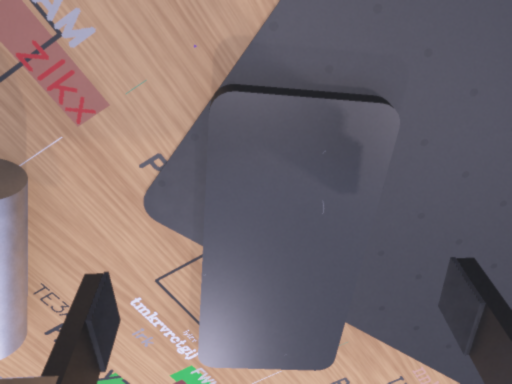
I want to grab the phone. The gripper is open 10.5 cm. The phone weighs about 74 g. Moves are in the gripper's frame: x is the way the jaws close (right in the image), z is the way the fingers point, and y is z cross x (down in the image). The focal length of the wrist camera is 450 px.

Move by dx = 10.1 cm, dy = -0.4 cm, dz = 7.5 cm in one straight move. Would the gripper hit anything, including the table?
Yes.

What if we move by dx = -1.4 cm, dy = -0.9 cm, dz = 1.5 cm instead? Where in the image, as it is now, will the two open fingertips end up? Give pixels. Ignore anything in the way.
(77, 245) and (390, 232)

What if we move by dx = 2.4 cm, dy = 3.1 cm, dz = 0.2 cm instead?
(199, 353) and (490, 340)
